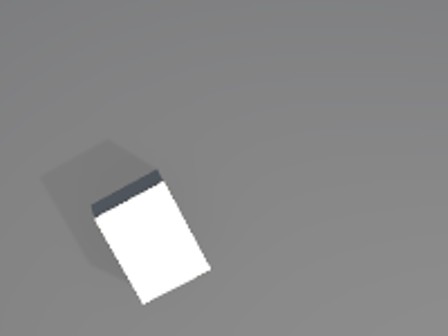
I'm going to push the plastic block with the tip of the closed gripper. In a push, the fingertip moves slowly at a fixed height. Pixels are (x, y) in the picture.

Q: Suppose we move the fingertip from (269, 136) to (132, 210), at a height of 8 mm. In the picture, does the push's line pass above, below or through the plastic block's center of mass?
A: Above it

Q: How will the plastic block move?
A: It slides, and turns counterclockwise by about 60° (seen from above).
